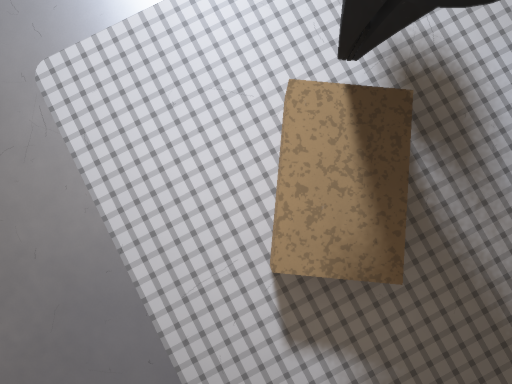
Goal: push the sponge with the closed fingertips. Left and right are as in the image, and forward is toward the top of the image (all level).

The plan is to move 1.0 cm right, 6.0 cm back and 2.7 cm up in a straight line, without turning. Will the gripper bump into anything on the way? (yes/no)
yes
